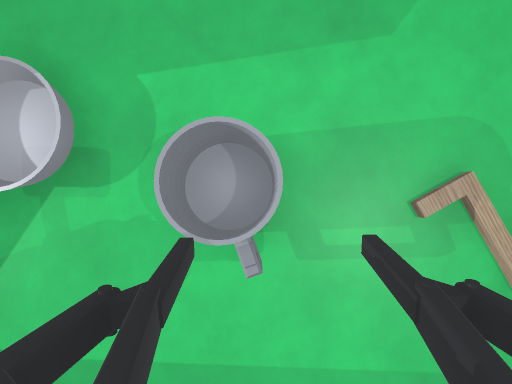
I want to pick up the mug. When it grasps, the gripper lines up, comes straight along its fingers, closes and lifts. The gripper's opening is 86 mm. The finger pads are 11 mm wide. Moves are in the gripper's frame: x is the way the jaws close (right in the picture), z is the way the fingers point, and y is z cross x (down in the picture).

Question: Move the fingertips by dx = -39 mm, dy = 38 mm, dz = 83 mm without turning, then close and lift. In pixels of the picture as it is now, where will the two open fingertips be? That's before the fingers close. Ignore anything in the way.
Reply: [166, 252] and [276, 250]

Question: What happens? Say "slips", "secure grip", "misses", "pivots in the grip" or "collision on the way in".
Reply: secure grip

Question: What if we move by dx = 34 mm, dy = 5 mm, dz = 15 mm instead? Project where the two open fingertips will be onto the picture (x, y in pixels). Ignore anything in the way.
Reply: [259, 244] and [413, 242]

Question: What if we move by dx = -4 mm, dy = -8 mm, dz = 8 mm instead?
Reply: [187, 227] and [349, 225]

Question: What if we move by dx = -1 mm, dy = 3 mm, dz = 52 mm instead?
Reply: [206, 221] and [335, 219]

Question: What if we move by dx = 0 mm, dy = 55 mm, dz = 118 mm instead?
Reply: [221, 252] and [317, 251]
